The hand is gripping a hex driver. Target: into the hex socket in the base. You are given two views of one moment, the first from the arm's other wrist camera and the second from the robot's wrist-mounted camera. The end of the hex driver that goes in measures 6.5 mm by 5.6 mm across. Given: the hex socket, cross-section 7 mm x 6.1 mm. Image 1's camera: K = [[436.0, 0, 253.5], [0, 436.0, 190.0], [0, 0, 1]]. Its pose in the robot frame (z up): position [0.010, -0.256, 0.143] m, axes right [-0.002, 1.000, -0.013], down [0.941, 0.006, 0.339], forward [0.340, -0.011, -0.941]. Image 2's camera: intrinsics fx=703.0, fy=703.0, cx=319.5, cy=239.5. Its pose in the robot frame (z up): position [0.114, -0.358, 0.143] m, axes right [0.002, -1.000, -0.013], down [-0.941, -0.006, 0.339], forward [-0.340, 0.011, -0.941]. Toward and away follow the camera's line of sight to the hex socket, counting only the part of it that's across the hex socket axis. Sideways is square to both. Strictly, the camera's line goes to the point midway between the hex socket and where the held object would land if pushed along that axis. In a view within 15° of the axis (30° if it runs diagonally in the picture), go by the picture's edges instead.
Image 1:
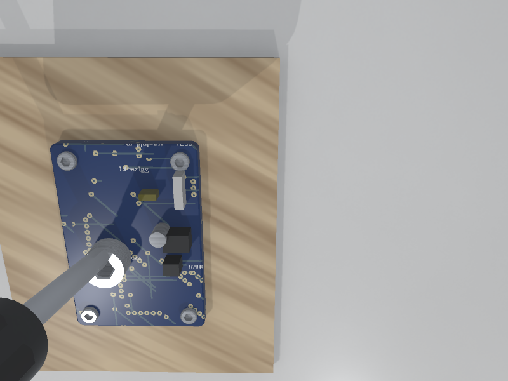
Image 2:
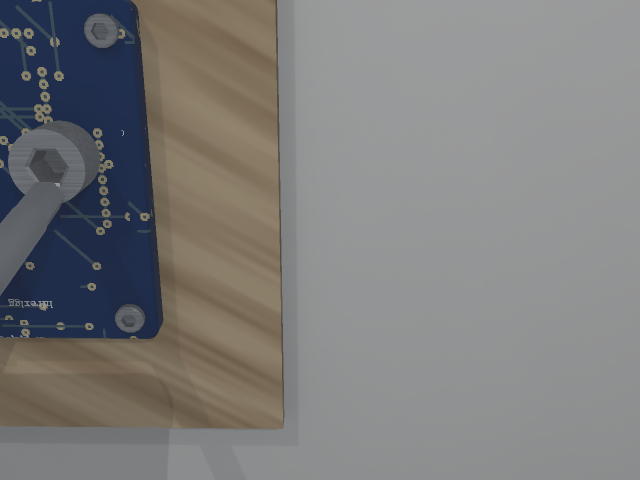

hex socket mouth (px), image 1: (102, 269)
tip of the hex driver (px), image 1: (100, 256)
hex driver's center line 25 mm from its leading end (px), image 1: (66, 286)
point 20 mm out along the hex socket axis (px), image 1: (78, 305)
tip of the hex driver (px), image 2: (48, 194)
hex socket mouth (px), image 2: (46, 167)
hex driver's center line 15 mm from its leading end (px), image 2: (17, 235)
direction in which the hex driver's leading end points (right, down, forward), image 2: [0.01, -0.51, 0.86]
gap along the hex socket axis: 1 mm
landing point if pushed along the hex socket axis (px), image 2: (49, 193)
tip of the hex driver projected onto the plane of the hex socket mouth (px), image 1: (101, 255)
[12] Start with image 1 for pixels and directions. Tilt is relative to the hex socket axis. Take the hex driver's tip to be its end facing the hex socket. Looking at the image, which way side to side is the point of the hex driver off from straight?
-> Right
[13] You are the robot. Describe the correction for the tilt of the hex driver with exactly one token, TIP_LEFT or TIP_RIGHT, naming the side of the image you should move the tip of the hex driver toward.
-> TIP_LEFT
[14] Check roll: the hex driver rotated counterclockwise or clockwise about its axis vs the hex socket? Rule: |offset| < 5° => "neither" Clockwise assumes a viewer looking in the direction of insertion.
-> neither
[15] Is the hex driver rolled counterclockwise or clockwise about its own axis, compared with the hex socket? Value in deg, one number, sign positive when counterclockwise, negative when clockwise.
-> -1
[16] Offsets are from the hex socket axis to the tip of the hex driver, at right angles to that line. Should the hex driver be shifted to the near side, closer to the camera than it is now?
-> No
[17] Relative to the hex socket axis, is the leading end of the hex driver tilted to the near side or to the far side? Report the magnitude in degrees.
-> 8° to the far side
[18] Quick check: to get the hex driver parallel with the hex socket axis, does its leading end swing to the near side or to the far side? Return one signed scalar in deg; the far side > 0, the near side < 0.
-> -8
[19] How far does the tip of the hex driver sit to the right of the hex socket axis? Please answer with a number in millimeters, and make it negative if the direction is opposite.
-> -3
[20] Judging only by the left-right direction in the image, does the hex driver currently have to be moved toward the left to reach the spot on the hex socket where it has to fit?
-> No
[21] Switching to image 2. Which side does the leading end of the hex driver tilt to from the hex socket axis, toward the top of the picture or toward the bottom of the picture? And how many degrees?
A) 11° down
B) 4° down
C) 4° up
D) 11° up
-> D
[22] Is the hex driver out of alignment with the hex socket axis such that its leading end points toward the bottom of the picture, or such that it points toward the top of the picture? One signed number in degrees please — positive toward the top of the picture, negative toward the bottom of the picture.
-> 11
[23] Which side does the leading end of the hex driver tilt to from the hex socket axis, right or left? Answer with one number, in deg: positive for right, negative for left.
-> 0
